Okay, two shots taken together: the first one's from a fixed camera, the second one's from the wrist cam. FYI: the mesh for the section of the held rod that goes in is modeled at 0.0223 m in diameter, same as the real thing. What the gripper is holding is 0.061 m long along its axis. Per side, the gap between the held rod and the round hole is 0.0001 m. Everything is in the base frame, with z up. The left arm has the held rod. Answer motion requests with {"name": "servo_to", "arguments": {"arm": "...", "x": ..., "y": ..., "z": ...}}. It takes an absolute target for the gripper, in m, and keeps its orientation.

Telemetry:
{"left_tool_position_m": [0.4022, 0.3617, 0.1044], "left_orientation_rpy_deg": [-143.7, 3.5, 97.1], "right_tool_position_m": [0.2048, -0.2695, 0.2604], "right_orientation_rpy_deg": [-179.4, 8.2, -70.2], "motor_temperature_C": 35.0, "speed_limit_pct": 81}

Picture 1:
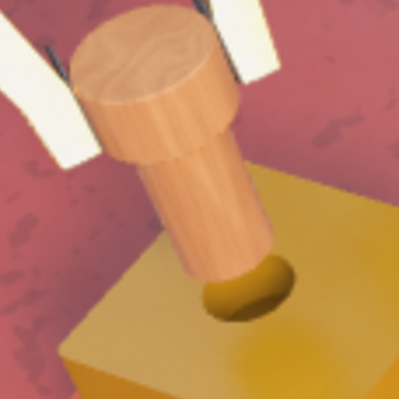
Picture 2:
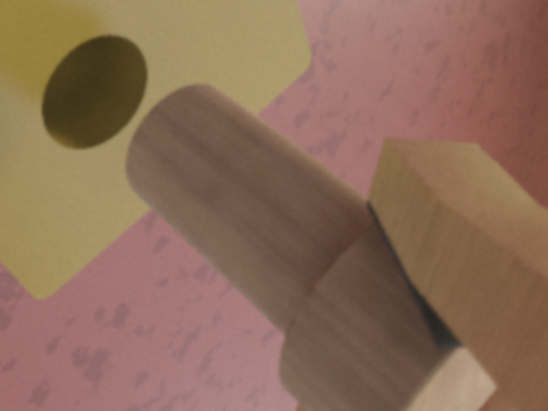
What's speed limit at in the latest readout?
81%

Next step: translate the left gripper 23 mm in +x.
{"name": "servo_to", "arguments": {"arm": "left", "x": 0.4252, "y": 0.3617, "z": 0.1044}}
